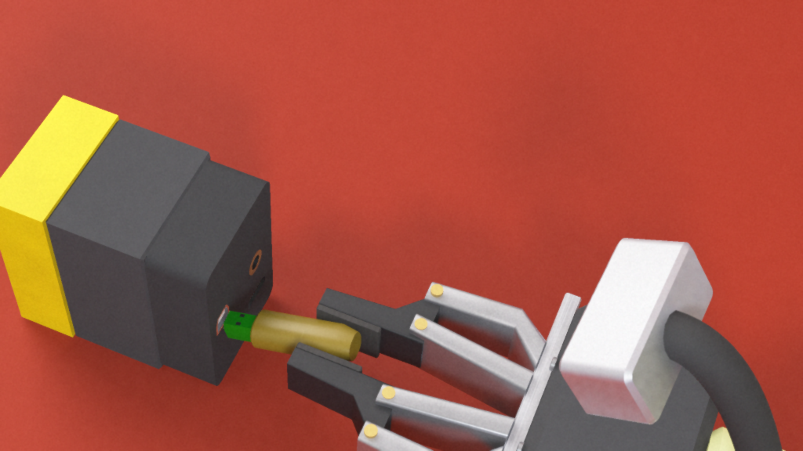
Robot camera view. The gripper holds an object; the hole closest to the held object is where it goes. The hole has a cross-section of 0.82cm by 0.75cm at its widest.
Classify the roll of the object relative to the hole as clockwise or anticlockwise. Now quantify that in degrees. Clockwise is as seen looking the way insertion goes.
1° anticlockwise
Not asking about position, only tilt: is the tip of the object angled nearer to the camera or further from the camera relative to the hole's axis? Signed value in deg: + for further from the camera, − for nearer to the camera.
12
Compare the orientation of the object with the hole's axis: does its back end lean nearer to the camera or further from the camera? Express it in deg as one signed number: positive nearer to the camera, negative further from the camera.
12
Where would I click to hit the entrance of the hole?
x=222, y=318
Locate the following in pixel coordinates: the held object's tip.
x=229, y=322
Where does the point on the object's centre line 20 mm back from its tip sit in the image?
x=279, y=332
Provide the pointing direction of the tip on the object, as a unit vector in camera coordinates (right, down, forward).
[-0.93, -0.14, 0.35]
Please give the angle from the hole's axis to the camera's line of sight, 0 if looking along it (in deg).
74
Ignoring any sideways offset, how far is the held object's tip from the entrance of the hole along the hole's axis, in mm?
2.6 mm
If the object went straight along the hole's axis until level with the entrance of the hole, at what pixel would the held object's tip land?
x=222, y=320
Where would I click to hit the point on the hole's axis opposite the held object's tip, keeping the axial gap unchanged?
x=229, y=321
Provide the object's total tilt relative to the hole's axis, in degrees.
15
